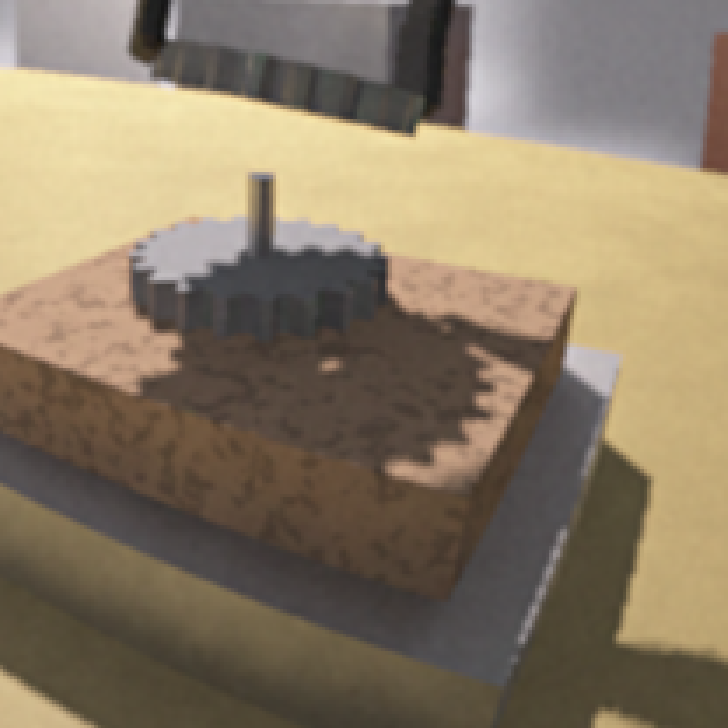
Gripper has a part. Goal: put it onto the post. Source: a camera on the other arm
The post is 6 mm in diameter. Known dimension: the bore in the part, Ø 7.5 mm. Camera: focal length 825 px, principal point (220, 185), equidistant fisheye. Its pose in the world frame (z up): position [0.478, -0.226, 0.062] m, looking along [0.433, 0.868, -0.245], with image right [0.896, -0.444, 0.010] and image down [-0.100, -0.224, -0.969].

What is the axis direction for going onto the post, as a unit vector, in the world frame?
[0.00, 0.00, -1.00]
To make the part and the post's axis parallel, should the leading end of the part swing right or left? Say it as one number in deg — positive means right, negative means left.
11
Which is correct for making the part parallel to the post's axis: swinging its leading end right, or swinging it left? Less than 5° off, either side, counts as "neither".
Right
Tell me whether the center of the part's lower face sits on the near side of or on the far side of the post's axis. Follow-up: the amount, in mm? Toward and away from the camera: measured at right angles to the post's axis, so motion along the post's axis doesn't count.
Can't tell exactly from this view: somewhere between 8.0 mm to the near side and 5.0 mm to the far side. A closer look or another angle would help.
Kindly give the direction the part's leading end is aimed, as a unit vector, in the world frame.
[-0.25, -0.04, -0.97]
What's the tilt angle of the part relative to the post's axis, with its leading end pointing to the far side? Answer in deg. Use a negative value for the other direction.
-9
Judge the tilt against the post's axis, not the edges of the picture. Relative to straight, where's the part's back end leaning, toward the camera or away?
It's leaning away from the camera.
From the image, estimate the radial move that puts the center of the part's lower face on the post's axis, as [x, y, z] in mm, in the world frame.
[-3.5, 1.5, 0.0]
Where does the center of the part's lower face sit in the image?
(283, 107)
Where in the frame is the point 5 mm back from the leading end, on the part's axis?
(288, 82)
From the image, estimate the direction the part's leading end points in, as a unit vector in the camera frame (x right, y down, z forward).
[-0.22, 0.97, 0.10]
